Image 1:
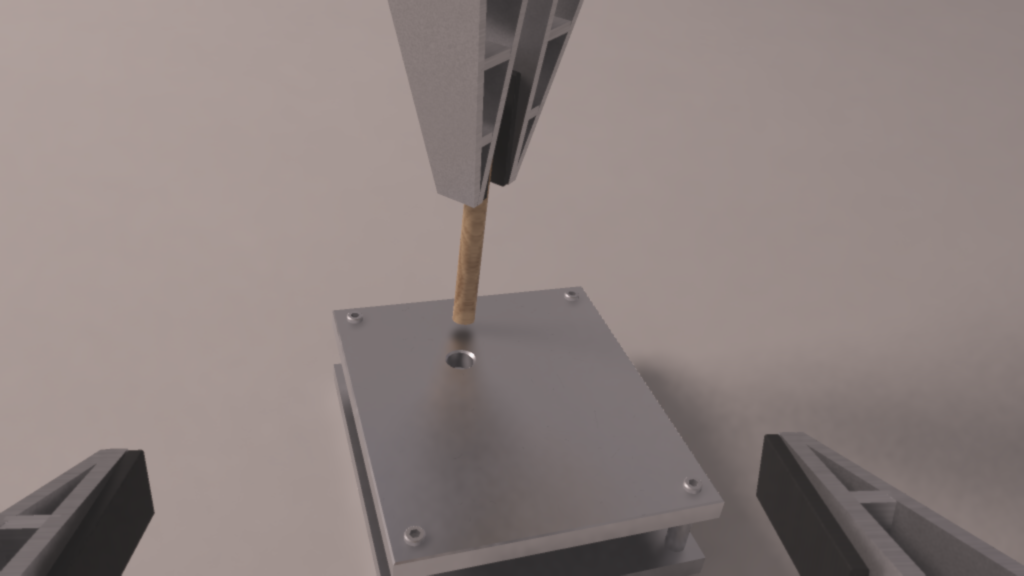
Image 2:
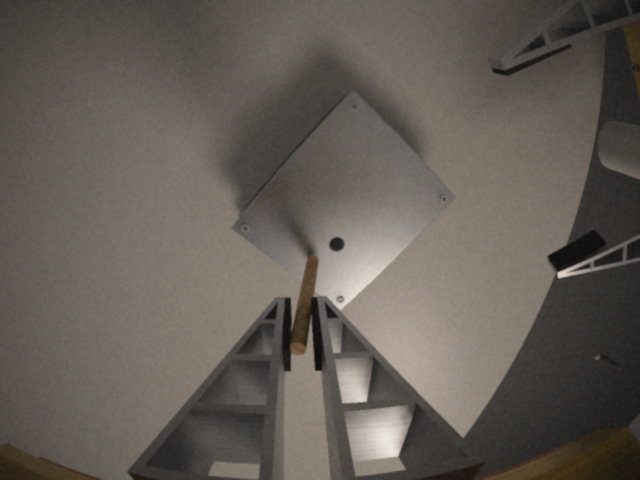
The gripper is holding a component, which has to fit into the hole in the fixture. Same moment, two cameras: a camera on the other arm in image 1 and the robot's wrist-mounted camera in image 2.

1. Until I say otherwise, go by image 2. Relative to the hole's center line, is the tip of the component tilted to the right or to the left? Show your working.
Tip at [312, 260]
50 mm back along its center line: [301, 325]
If it were straight, that would be at [318, 320]
The difference has a component of 17.8 px to the left
At about 2.7 px/mm, that's 17.8 / 2.7 = 6.6 mm
Its rear end leans asin(6.6 / 50) = 8° that way, so its tip points to the right
So: right

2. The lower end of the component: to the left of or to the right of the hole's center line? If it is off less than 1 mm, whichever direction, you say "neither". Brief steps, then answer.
Tip at [312, 260], hole at [336, 244]
Gap along the axis ≈ 2.8 mm
Pushed straight in, it lands at [312, 258]
Its miss has a component of 26.1 px to the left
Scale that way ≈ 1.97 px/mm
Offset = 26.1 / 1.97 = 13.2 mm
So: left

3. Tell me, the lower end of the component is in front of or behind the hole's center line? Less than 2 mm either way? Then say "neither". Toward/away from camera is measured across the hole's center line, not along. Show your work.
Image 2: tip at [312, 260], hole at [336, 244]
Image 1: tip at [463, 319], hole at [460, 359]
Let g be the gap along the axis, d the offset away from image 2's camera, and s the offset to the right in image 2
s ≈ -13.3 mm
In image 2 it looks 4.6 mm out along the axis: 0.41 g + 0.91 d + 0.09 s = 4.6
In image 1 it looks 11.1 mm out along the axis: 0.78 g + 0.22 d - 0.58 s = 11.1
Solving: g = 2.9 mm, d = 5.1 mm
So: behind

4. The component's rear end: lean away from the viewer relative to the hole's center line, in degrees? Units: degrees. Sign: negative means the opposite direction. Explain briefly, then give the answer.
Tip at [312, 260]
50 mm back along its center line: [301, 325]
If it were straight, that would be at [318, 320]
The difference has a component of 3.1 px away from the viewer
At about 2.14 px/mm, that's 3.1 / 2.14 = 1.4 mm
Its rear end leans asin(1.4 / 50) = 2° that way, so its tip points toward the viewer
So: 2

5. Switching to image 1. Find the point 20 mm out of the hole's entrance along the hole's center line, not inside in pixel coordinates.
[465, 297]

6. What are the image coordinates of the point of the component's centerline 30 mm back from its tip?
[474, 218]

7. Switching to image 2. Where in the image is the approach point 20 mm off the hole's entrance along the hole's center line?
[341, 262]

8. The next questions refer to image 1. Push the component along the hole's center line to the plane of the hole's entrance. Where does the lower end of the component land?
[462, 327]
